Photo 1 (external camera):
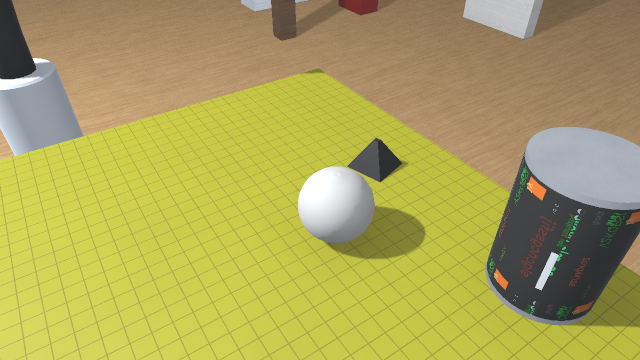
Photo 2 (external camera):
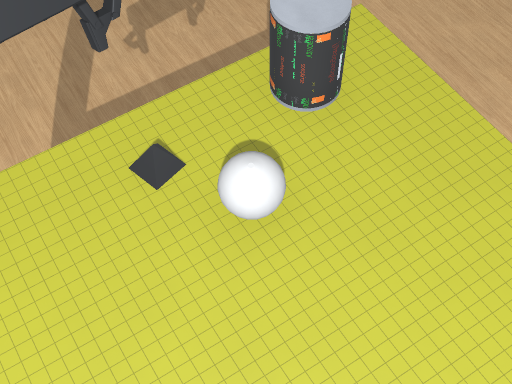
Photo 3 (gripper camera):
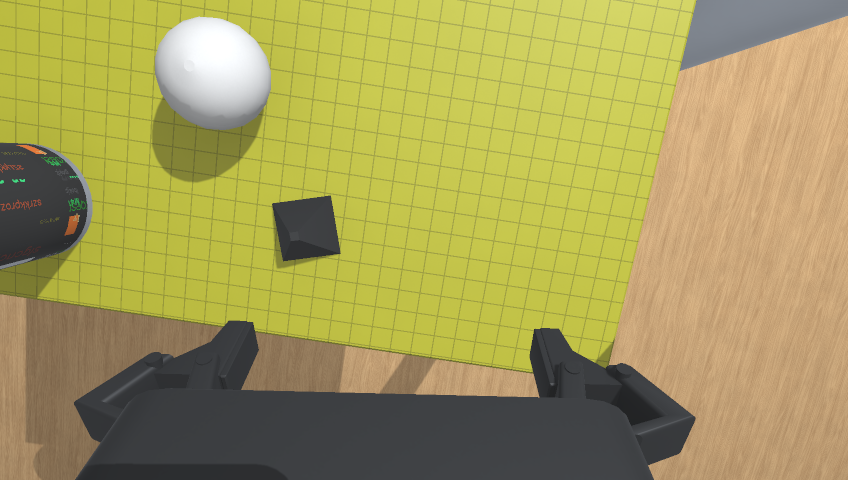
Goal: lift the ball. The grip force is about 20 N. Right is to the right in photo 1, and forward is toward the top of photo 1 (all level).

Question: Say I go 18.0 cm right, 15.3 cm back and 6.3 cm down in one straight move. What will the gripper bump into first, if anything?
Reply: Nothing
